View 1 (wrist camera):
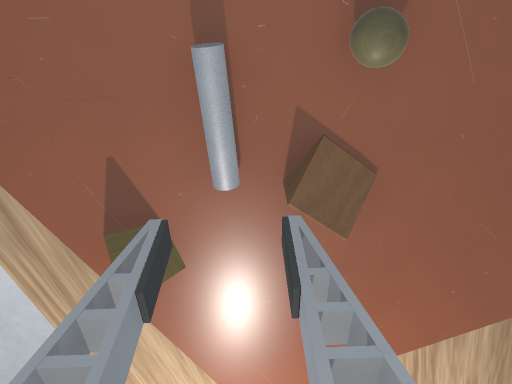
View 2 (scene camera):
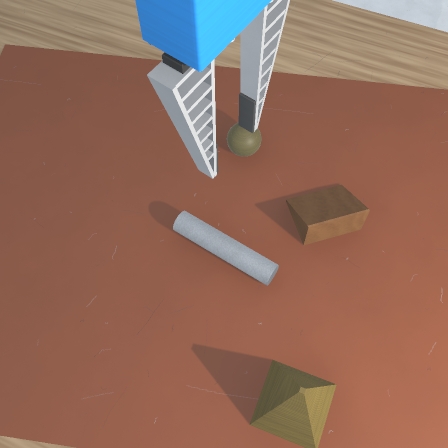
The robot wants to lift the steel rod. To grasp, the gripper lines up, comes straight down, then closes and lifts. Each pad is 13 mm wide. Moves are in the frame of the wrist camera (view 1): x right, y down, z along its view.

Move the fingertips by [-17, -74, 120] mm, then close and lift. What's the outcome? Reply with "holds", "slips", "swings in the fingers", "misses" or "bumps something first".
holds

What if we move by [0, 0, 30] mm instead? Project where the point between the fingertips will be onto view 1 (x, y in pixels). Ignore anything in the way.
[231, 224]

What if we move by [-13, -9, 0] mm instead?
[190, 208]
